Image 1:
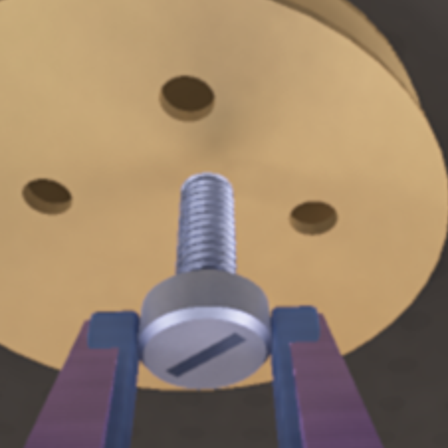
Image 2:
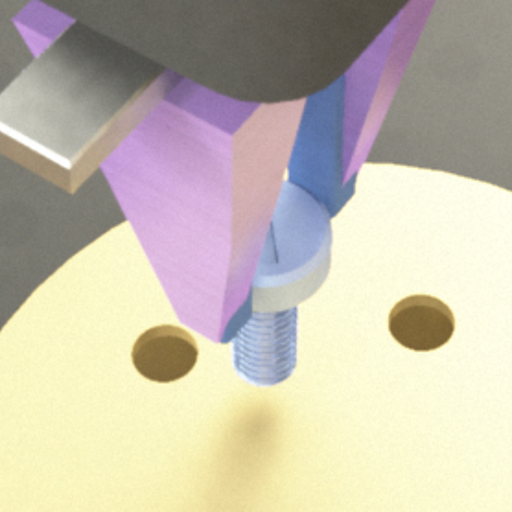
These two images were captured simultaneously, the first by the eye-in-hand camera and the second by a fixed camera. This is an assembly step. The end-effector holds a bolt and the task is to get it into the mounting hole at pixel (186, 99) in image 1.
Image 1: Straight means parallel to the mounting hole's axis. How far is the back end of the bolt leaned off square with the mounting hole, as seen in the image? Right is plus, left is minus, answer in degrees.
4°
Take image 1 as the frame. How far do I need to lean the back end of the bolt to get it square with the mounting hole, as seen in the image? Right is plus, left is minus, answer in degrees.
-4°
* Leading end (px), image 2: [264, 360]
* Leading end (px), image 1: [206, 190]
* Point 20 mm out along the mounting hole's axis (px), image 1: [175, 160]
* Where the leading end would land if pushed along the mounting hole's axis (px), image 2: [266, 384]
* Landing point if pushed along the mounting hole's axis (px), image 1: [209, 166]
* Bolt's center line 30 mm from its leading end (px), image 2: [263, 256]
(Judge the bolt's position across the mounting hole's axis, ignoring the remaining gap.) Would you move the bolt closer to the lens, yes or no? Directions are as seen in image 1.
Yes
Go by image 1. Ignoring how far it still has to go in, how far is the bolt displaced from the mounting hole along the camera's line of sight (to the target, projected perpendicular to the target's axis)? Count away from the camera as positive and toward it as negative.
+18 mm
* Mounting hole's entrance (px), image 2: [164, 353]
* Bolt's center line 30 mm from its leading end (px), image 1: [205, 311]
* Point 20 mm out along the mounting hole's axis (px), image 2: [155, 292]
